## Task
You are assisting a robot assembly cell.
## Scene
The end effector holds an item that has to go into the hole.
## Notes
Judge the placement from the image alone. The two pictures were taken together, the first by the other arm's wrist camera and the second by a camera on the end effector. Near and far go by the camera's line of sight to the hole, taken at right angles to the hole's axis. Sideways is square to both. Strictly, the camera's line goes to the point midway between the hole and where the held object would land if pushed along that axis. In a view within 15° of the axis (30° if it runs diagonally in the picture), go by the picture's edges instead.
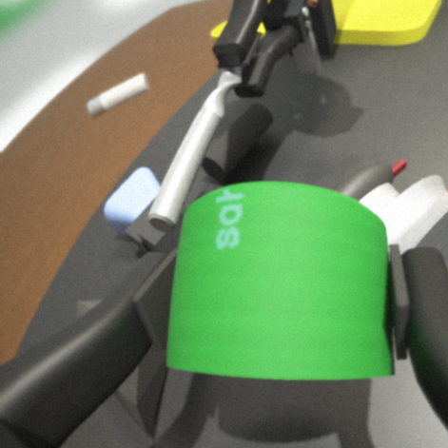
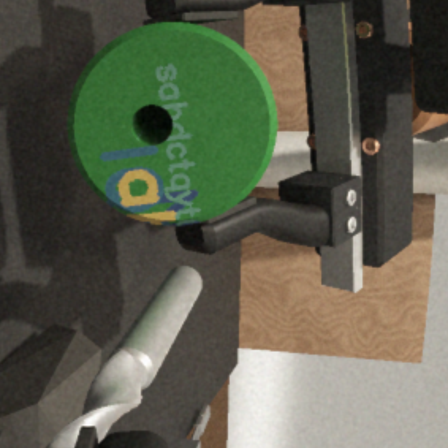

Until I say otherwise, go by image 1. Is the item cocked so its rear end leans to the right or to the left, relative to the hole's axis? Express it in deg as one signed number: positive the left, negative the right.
-8
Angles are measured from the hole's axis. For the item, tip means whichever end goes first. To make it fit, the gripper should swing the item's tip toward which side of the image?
Right
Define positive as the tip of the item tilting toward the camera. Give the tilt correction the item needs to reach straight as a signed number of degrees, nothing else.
-9
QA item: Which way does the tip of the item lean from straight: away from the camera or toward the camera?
The tip leans 9° toward the camera.
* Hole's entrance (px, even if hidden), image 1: [293, 235]
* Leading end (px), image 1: [160, 225]
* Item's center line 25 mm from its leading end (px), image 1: [194, 147]
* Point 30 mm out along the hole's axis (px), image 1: [302, 121]
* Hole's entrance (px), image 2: [151, 125]
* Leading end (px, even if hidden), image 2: [185, 281]
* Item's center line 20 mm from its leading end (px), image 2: [159, 322]
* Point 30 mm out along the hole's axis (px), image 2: [135, 151]
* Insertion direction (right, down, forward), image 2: [-0.01, -0.49, 0.87]
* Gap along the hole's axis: 2 mm
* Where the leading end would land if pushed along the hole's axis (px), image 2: [185, 277]
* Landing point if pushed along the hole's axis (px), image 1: [159, 233]
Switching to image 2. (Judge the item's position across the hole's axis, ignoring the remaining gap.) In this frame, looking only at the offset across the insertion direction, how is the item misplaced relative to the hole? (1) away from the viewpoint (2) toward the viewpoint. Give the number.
1
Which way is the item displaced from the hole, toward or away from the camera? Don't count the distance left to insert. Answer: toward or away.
away
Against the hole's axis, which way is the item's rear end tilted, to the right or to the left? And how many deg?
Left, 12°
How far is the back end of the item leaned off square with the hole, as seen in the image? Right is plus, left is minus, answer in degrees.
-12°
